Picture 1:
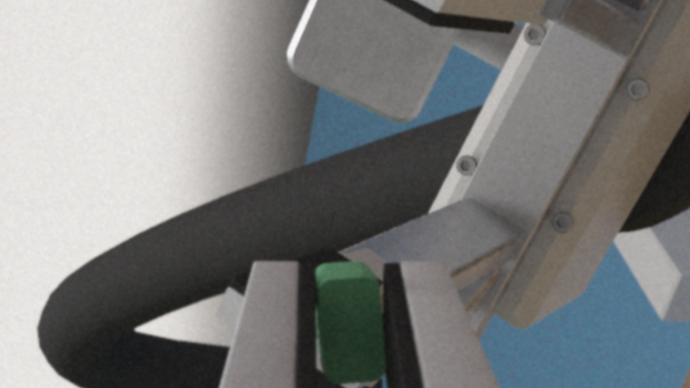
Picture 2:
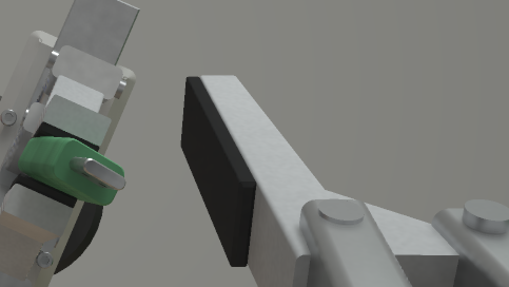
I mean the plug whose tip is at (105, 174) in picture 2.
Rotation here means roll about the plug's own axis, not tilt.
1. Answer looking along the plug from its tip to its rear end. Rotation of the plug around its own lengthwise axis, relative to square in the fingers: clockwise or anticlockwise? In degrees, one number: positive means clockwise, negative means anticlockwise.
4
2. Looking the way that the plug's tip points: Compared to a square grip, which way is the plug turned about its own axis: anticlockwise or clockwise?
Anticlockwise
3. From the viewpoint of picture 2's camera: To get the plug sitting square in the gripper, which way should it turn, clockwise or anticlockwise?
Anticlockwise
